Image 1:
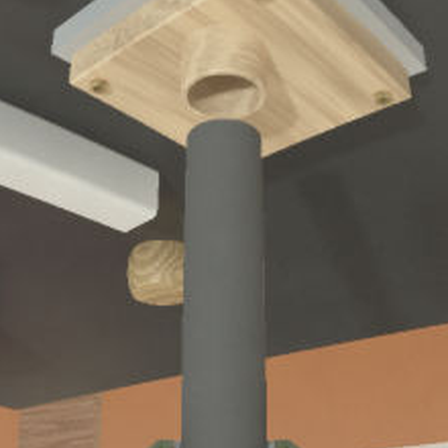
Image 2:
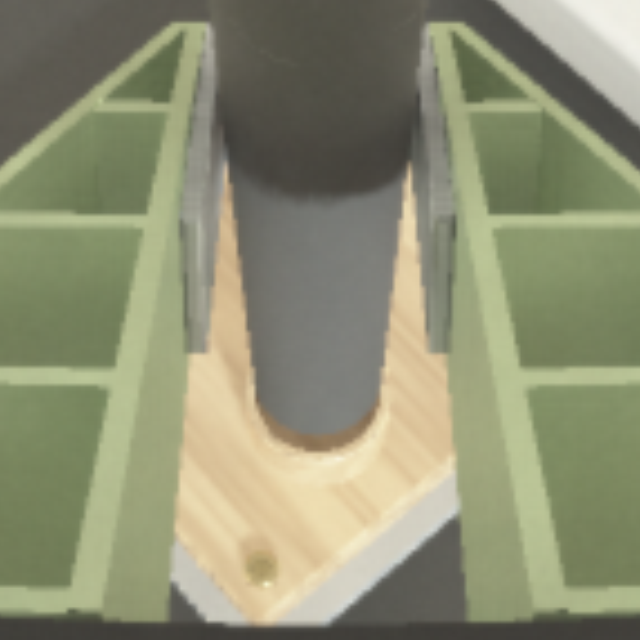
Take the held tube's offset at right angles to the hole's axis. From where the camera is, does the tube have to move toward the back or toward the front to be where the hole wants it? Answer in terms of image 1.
back
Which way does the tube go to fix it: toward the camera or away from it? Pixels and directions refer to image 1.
Away from the camera, 1.4 mm.
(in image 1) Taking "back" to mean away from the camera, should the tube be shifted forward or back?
back
